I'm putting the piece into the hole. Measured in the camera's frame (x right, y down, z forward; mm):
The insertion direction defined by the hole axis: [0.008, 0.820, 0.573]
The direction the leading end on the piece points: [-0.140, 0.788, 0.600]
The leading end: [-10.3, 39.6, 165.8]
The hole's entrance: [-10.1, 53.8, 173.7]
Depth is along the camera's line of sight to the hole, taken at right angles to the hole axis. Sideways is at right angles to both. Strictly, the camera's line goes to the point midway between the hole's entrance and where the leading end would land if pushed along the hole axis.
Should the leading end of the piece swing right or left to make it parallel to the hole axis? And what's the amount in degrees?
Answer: Right, 8°

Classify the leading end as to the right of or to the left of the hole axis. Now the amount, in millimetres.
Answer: Right, 0.1 mm

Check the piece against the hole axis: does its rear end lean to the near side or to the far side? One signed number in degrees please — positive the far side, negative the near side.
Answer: -3

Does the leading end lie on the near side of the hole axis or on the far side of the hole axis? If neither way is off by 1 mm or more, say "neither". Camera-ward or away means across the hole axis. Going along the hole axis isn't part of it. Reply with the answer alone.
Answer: Far side
